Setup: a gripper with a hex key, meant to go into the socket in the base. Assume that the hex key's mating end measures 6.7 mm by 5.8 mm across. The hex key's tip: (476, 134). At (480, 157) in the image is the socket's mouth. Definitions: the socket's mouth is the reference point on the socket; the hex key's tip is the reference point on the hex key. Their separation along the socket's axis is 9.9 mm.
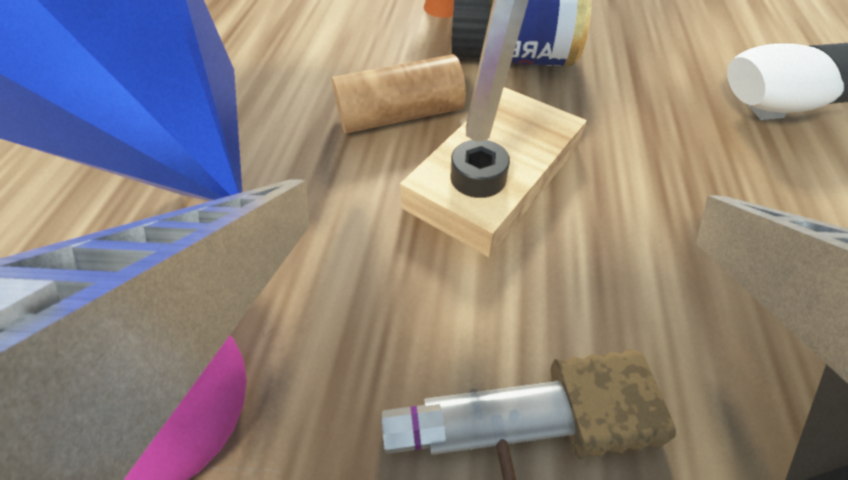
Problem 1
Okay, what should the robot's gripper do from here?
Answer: Tilt the hex key's tail end 6.6° left, pivoting on its tip. Turn it 3.6° clockwise, as seen from its tail end. Shift the hex key 0.15 cm right and 0.29 cm away from the camera. Then slide it straight in.
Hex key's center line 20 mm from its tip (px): (495, 60)
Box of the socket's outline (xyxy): [468, 148, 492, 166]
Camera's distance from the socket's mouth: 12.7 cm
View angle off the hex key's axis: 49.8°
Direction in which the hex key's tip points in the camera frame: [-0.10, 0.59, 0.80]
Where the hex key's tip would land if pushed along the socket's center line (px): (473, 164)
